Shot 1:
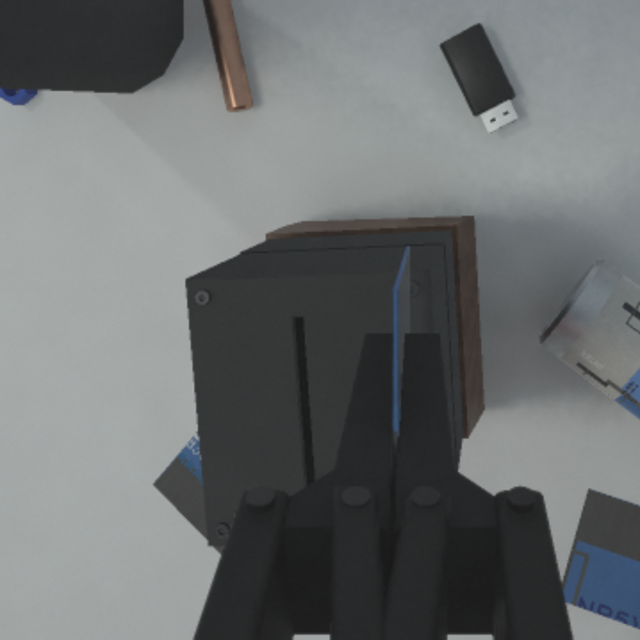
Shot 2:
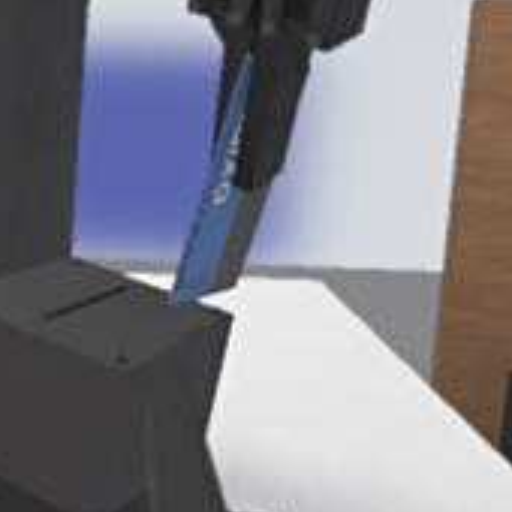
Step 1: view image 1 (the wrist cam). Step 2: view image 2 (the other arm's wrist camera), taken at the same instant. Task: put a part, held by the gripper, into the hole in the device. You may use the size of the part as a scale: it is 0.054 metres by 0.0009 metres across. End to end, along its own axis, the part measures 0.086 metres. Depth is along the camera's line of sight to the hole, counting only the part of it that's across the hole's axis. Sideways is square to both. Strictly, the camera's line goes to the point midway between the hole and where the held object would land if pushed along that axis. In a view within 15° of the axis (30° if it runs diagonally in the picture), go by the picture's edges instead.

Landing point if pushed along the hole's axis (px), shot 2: [198, 318]
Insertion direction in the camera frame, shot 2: [-0.17, 0.95, 0.26]
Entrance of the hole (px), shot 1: [305, 410]
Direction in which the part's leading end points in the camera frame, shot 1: [0.00, -0.05, 1.00]
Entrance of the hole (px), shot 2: [89, 301]
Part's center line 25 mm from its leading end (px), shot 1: [406, 362]

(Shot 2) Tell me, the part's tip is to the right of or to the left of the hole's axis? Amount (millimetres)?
38.9 mm right

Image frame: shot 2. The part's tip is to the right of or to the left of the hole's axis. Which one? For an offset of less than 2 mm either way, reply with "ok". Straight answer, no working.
Right
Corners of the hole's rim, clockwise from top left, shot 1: [293, 318], [302, 317], [316, 501], [307, 501]

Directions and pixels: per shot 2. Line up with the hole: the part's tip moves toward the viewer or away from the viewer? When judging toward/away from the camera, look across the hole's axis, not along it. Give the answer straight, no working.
Toward

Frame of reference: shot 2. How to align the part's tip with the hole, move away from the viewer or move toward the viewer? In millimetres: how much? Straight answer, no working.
5.7 mm toward

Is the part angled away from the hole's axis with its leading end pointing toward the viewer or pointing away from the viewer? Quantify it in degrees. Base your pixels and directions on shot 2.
0 deg
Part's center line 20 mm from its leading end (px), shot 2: [220, 245]

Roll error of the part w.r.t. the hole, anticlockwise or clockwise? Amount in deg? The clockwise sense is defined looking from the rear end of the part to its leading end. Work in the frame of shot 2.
3 deg clockwise

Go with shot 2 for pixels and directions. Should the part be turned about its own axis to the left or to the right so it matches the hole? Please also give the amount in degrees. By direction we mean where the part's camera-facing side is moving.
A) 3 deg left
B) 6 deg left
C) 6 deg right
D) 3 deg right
D
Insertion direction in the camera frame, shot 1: [0.09, -0.10, 0.99]
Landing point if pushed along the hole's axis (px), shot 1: [411, 335]

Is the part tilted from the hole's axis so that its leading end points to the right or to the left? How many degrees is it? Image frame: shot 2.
6 deg left

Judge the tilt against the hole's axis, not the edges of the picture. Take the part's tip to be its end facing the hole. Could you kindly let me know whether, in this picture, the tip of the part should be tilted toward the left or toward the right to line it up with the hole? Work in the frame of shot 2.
The tip should be tilted toward the right.
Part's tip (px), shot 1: [408, 342]
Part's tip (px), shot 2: [202, 298]

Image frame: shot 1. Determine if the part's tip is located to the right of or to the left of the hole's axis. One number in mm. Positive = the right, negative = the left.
+15.0

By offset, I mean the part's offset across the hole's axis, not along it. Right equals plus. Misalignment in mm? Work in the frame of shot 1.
15.0 mm
